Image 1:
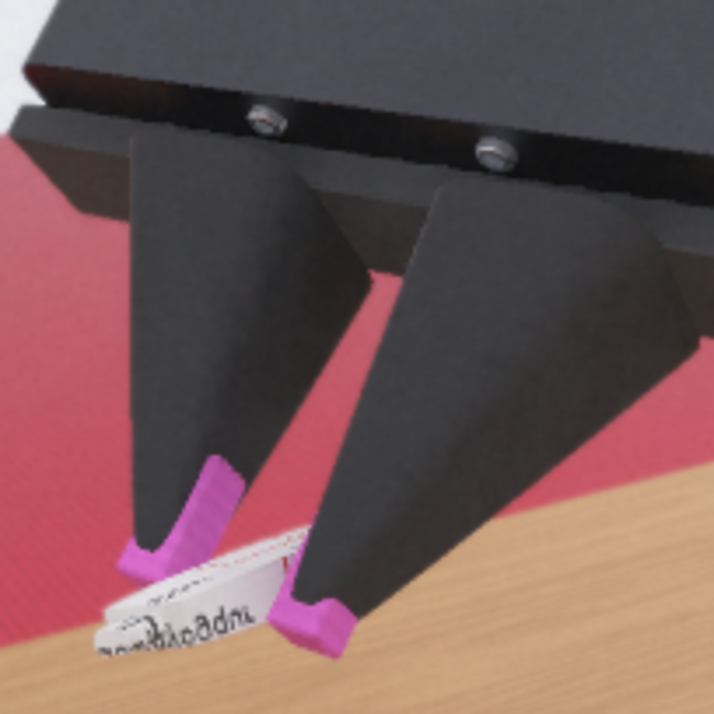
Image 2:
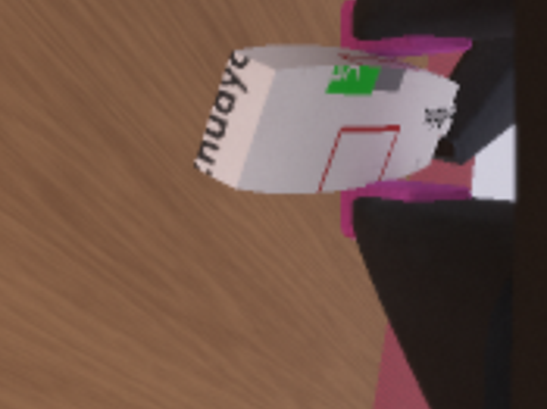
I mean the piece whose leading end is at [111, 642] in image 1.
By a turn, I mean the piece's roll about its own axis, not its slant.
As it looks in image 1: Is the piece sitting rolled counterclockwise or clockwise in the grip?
Counterclockwise
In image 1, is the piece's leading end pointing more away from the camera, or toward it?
Toward
